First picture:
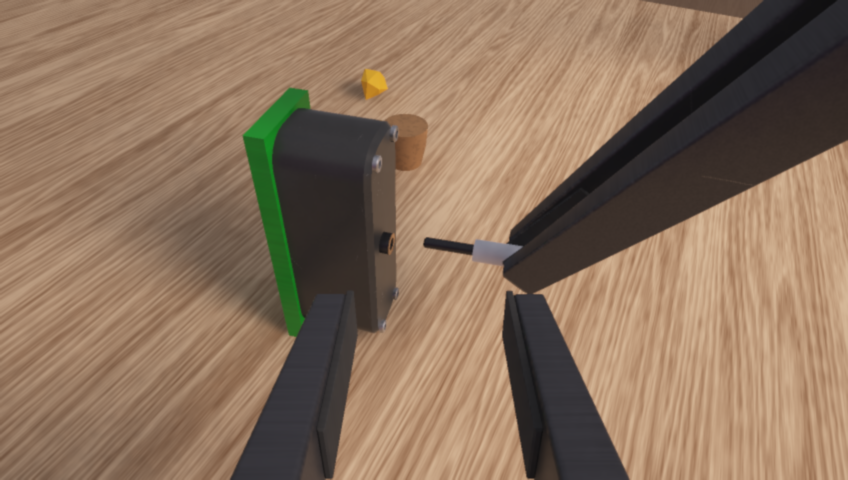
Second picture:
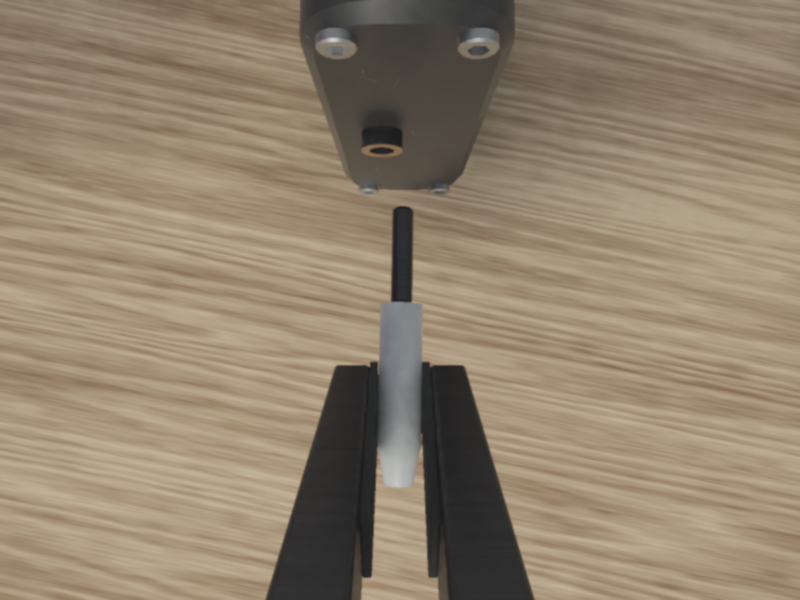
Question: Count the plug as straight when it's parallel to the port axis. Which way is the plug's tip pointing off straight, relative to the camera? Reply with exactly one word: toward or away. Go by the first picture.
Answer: away
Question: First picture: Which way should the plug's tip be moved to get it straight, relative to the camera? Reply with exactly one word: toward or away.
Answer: toward
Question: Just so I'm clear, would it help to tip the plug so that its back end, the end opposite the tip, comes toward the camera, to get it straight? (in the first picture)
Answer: No
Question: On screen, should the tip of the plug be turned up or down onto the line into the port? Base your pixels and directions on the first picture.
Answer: up
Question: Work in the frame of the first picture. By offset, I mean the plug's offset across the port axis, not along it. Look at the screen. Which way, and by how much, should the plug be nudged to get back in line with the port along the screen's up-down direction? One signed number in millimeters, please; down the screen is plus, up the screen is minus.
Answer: +2.8 mm
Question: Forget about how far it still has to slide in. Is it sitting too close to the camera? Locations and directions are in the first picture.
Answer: No
